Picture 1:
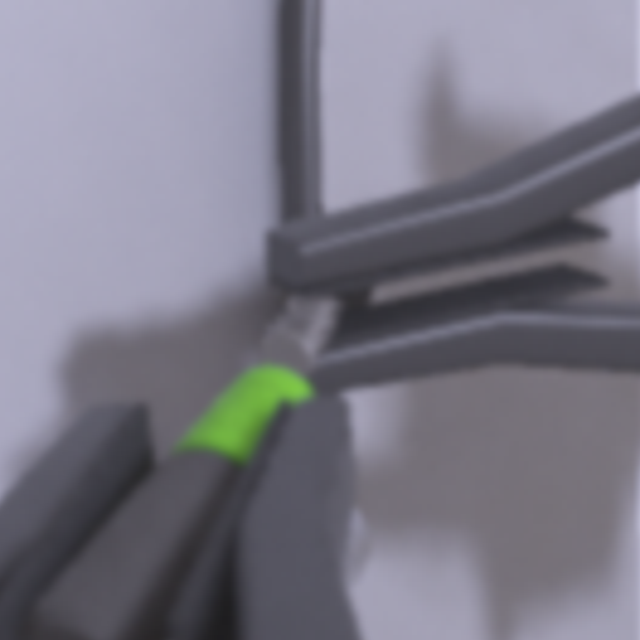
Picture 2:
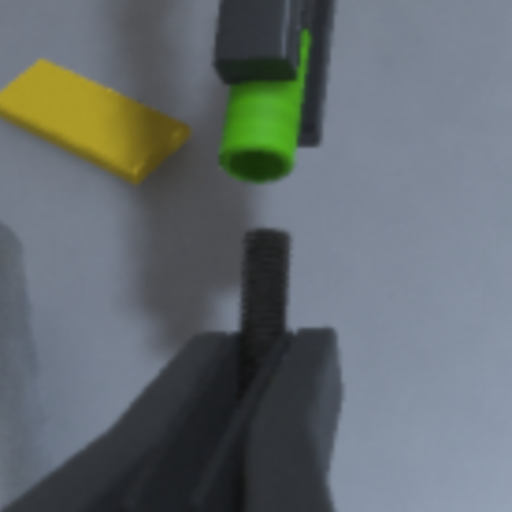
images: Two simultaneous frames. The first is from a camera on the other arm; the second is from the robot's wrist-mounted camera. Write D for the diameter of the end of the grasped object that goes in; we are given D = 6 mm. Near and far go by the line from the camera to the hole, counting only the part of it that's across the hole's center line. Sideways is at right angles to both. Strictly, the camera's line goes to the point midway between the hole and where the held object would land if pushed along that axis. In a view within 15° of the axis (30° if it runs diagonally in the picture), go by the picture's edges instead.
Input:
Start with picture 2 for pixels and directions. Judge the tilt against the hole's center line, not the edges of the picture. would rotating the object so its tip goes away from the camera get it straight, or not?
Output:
yes
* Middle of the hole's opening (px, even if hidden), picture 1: [272, 412]
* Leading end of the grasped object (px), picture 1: [284, 360]
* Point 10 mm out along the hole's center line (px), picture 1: [300, 377]
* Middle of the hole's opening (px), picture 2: [255, 165]
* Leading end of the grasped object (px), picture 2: [267, 234]
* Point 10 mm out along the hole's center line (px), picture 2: [247, 237]
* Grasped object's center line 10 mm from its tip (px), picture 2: [263, 314]
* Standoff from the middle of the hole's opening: 9.0 mm
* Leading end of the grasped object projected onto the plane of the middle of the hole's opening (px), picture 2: [274, 170]
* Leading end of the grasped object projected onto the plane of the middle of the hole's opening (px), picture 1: [257, 391]
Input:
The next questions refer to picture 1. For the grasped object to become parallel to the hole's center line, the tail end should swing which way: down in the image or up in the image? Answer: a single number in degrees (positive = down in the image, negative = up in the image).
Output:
1
